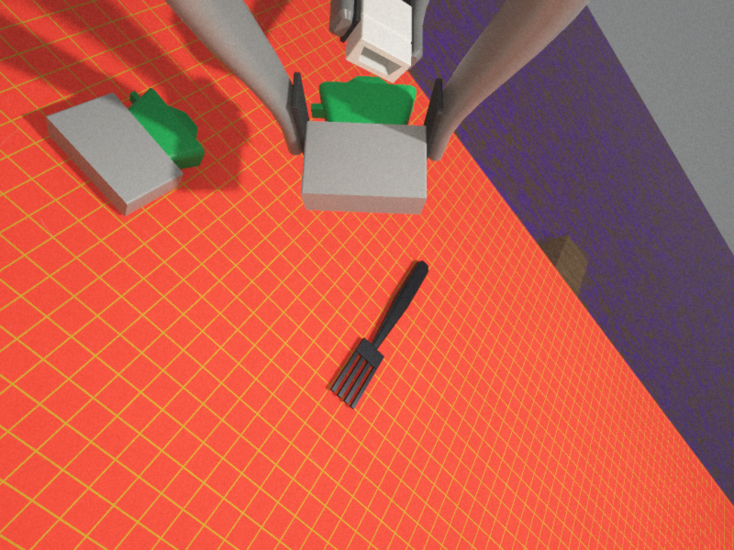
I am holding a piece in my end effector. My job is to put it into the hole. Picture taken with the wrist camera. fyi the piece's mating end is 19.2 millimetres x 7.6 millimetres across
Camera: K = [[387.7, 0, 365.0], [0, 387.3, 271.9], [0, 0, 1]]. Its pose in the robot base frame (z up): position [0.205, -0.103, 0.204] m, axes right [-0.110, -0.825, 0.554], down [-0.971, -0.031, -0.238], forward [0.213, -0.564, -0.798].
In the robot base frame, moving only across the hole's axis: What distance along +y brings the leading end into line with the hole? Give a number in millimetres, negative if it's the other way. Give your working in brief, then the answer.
Move right ≈ 4.1 mm, along [-0.14, -0.82, 0.55]
Move farther from the camera ≈ 2.6 mm, along [-0.02, -0.55, -0.83]
y: 4.1 × -0.82 + 2.6 × -0.55 = -4.8 mm
Final answer: -4.8
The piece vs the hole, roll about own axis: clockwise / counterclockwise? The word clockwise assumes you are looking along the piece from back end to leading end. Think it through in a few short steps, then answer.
Across its leading end, its midline runs from (357, 78) to (378, 79)
Matched to the hole, that would run from (359, 74) to (376, 83)
So it's rolled about 31° counterclockwise
Final answer: counterclockwise
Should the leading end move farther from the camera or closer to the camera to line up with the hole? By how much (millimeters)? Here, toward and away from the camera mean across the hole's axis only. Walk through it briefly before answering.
Leading end at (368, 79), hole at (378, 62)
Gap along the axis ≈ 10.6 mm
Pushed straight in, it lands at (368, 57)
Its miss has a component of 4.7 px closer to the camera
Scale that way ≈ 1.81 px/mm
Offset = 4.7 / 1.81 = 2.6 mm
Final answer: farther, 2.6 mm
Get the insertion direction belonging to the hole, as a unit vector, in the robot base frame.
[0.99, -0.13, 0.06]
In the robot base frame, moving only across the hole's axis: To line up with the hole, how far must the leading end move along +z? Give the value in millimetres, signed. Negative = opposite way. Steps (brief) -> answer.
Move right ≈ 4.1 mm, along [-0.14, -0.82, 0.55]
Move farther from the camera ≈ 2.6 mm, along [-0.02, -0.55, -0.83]
z: 4.1 × 0.55 + 2.6 × -0.83 = 0.1 mm
Final answer: 0.1
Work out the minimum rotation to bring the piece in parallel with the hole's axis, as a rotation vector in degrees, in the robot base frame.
[0, 0, 0]
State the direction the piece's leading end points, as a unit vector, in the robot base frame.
[0.99, -0.13, 0.07]
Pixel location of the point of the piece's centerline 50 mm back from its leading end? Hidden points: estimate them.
(364, 191)
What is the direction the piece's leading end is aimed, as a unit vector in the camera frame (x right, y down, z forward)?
[0.03, -0.97, 0.23]
